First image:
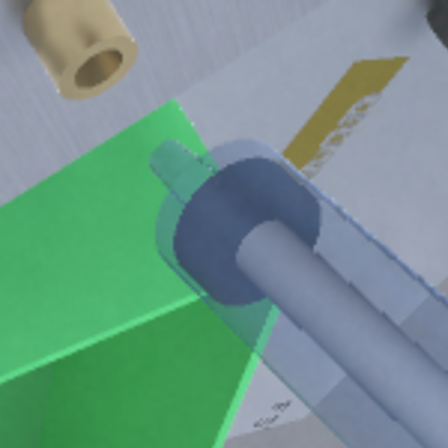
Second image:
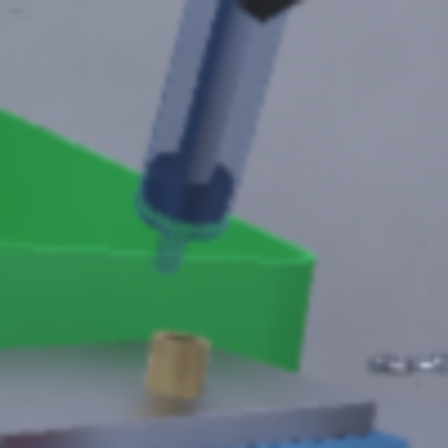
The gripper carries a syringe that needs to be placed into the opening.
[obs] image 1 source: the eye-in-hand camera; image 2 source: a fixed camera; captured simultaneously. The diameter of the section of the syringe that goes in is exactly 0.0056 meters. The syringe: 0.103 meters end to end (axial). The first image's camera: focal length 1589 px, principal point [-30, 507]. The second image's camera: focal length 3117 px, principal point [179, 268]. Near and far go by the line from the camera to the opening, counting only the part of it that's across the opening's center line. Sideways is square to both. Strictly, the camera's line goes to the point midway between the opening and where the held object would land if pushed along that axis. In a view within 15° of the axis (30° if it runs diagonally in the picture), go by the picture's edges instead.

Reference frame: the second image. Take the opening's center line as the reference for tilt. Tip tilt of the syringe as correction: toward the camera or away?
As correction, the tip should be tilted 20° toward the camera.

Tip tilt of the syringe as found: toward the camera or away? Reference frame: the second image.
As found, the tip is tilted 20° away from the camera.

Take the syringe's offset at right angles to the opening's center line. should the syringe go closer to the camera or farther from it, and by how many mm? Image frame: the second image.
closer to the camera, 2.0 mm

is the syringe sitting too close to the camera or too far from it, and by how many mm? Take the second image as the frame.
too far from the camera, 2.0 mm

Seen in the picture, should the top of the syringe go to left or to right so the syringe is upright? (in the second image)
left

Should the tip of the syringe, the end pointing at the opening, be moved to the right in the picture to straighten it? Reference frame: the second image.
Yes

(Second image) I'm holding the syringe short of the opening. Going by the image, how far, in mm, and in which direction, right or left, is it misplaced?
4.5 mm, left

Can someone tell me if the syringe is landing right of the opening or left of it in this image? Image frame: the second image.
It's landing left of it.

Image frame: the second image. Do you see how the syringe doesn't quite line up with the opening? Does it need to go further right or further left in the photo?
It needs to go further right.
